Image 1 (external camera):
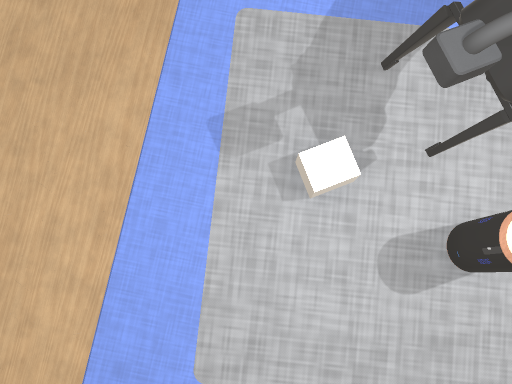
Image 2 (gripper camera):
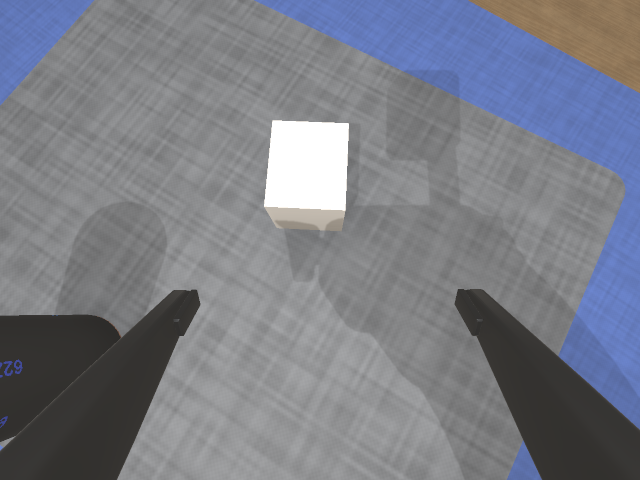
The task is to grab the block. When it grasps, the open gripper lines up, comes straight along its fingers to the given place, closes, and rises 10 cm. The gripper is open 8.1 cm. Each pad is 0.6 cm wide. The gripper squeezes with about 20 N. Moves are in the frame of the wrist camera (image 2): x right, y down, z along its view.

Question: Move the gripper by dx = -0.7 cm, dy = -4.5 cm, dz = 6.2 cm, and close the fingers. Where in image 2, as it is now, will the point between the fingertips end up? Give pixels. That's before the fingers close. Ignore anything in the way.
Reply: (310, 186)

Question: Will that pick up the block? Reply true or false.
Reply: false

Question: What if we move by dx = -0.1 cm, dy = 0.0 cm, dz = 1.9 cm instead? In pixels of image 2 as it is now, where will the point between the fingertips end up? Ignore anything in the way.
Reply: (321, 287)

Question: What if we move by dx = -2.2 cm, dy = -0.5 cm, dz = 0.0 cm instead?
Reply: (256, 280)

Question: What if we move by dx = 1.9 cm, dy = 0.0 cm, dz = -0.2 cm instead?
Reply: (387, 298)

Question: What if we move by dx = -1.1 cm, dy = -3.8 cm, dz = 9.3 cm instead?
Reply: (305, 205)
